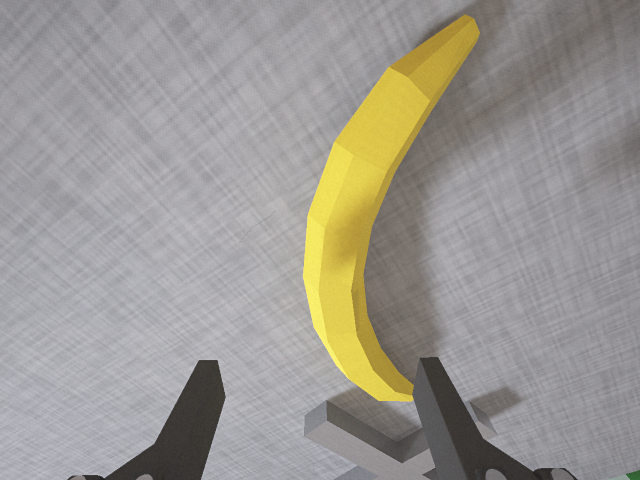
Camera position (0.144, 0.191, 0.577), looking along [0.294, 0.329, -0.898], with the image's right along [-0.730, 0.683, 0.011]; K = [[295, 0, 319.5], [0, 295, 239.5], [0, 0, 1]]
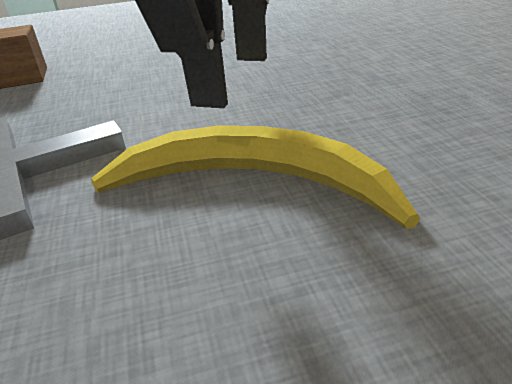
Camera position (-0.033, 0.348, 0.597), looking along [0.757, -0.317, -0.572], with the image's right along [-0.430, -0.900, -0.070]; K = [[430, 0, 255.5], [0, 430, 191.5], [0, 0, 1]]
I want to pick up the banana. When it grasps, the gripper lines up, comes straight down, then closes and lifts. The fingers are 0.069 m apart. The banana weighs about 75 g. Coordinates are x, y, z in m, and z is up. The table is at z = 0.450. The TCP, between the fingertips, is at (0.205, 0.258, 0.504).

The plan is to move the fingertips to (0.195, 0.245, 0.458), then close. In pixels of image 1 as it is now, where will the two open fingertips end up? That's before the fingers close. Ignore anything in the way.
(243, 271) and (388, 270)

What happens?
It's held firmly, and lifts cleanly.

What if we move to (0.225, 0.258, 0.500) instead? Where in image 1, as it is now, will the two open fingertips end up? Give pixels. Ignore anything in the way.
(193, 395) and (371, 392)

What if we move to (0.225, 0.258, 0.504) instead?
(189, 405) and (372, 403)
